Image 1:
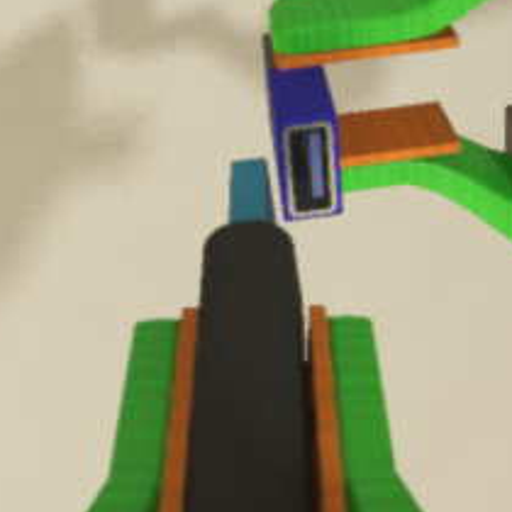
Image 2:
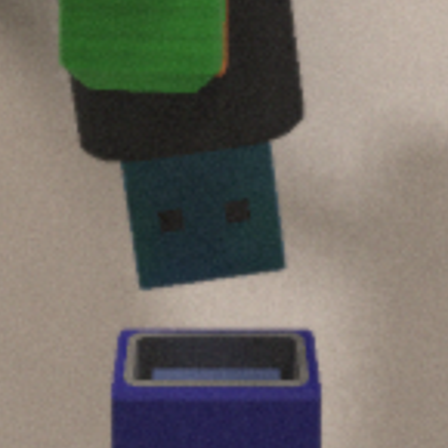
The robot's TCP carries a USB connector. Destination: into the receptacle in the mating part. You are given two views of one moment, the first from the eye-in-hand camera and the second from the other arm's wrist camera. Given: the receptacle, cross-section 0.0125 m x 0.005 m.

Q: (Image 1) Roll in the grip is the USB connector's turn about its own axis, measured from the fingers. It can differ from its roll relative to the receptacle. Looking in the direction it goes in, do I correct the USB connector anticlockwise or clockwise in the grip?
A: clockwise

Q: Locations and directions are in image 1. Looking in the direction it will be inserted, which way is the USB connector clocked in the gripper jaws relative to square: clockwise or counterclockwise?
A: Counterclockwise

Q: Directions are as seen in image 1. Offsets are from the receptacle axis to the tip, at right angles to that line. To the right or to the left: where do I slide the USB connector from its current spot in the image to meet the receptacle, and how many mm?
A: To the right, 7.5 mm

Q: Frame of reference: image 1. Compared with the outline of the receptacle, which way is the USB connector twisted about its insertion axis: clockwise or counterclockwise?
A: It's twisted counterclockwise.

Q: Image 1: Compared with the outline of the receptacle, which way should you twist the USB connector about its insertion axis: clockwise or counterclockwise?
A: Twist it clockwise.

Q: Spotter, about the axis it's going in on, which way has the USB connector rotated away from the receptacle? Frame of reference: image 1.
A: Counterclockwise

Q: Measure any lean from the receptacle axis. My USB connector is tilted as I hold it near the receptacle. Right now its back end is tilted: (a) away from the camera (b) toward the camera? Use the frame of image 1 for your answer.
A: a

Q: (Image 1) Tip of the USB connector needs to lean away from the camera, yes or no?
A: Yes

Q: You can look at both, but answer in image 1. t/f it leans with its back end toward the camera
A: false

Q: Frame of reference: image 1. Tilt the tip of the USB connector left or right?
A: Left

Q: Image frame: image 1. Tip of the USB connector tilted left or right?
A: Right
